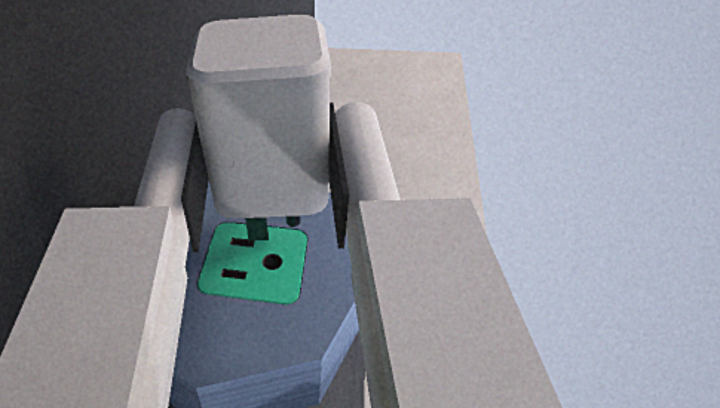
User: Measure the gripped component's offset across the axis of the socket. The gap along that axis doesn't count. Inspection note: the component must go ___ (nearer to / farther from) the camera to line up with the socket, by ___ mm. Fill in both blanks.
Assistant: Nearer to, 9 mm
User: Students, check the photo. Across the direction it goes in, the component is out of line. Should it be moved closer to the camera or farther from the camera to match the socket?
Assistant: Closer
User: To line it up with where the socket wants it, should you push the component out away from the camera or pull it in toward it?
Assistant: Pull in
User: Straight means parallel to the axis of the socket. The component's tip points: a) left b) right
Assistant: b
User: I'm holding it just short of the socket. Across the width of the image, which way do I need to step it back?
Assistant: To the left.
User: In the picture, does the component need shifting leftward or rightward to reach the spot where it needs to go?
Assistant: It needs shifting leftward.
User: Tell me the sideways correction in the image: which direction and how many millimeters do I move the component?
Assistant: Left, 7 mm
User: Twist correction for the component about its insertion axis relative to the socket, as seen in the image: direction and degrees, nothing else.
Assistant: clockwise 10°
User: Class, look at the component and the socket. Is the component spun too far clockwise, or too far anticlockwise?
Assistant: anticlockwise
